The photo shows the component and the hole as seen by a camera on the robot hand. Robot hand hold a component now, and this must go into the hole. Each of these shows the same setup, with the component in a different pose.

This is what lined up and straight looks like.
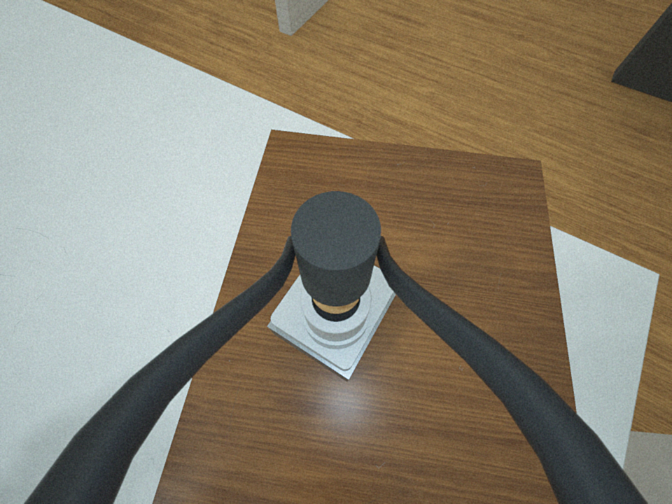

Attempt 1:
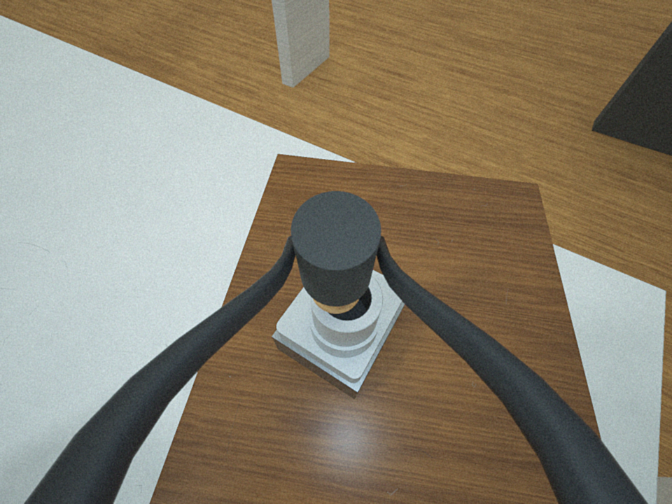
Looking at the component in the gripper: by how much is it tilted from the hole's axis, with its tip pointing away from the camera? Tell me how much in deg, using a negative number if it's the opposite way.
8

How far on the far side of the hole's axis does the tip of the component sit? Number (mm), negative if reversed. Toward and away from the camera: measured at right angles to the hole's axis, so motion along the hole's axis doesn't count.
-0.7
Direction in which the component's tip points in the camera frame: [0.00, 0.42, 0.91]

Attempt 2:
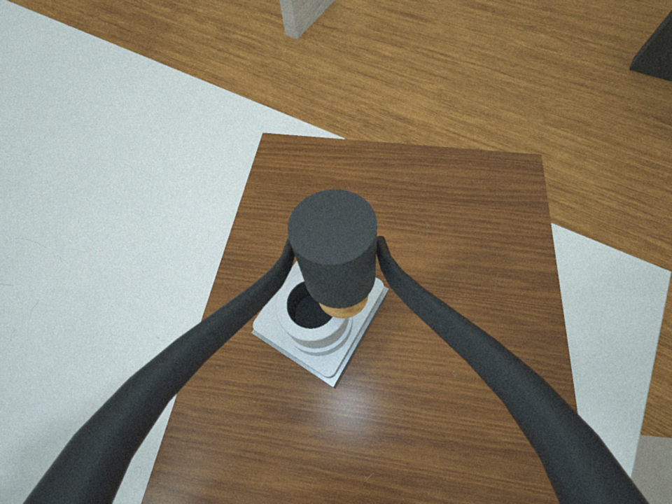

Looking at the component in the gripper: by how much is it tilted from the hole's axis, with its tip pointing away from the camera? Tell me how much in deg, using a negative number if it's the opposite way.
-4
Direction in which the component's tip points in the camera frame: [0.08, 0.48, 0.87]

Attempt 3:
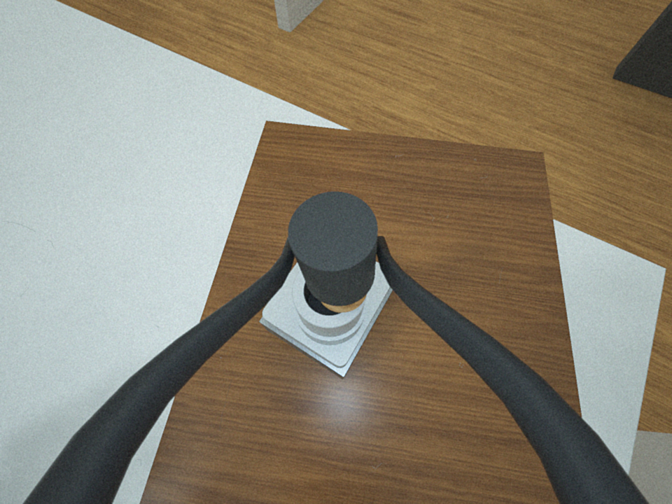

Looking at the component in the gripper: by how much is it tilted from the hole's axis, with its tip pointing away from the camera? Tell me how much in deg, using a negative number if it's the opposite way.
0

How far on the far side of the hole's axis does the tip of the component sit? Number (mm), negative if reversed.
-0.2
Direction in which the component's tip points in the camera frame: [0.07, 0.41, 0.91]

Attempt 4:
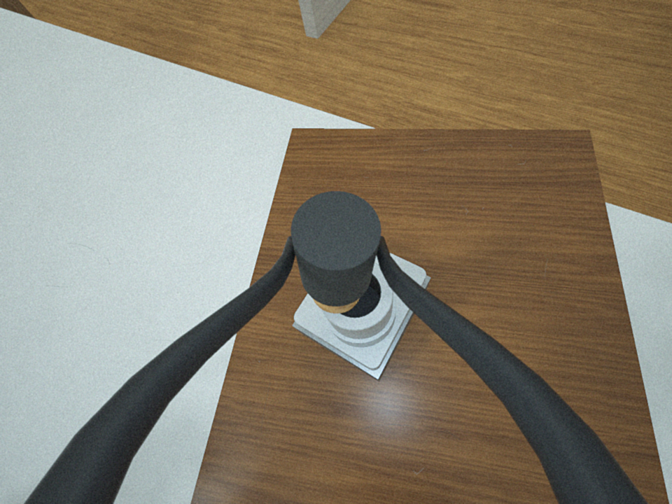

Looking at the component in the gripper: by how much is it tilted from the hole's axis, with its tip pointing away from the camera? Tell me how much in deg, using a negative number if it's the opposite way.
3

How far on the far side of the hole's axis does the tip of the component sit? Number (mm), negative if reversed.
3.5
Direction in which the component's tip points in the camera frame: [0.00, 0.42, 0.91]

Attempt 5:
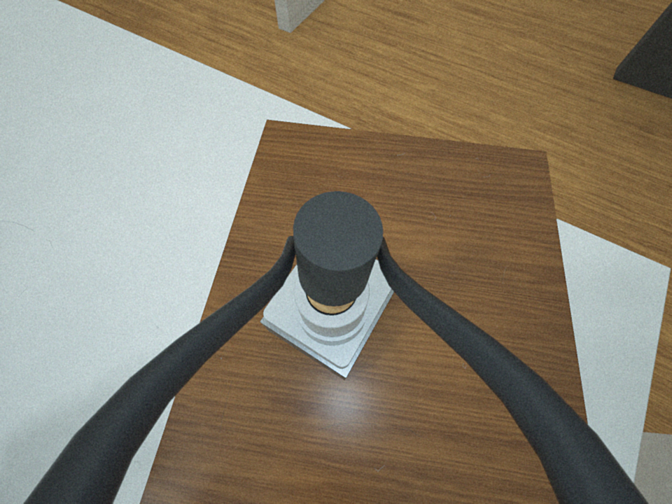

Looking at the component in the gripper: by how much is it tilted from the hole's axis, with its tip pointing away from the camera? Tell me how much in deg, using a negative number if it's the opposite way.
0

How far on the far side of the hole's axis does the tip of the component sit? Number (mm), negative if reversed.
0.0
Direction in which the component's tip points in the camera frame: [-0.05, 0.42, 0.91]

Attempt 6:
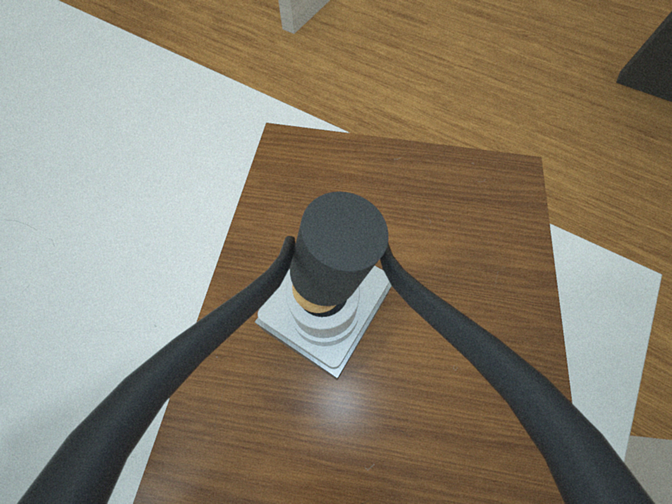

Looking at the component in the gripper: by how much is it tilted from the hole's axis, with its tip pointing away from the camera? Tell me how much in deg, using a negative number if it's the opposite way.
2
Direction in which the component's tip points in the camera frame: [-0.20, 0.41, 0.89]

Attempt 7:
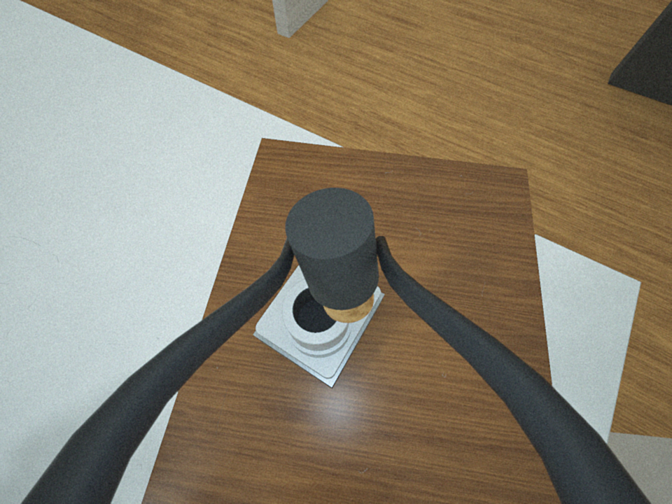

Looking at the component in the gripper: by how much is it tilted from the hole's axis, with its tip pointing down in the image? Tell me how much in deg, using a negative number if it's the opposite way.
8

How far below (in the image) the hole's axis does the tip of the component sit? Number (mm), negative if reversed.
1.3
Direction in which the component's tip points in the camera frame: [0.14, 0.53, 0.83]
